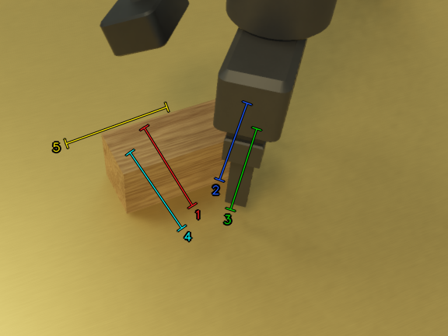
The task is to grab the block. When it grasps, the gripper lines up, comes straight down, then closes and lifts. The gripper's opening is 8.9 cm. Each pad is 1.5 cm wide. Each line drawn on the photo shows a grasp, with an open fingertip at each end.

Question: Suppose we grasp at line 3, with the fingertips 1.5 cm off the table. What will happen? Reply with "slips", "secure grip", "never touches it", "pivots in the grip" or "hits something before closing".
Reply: slips
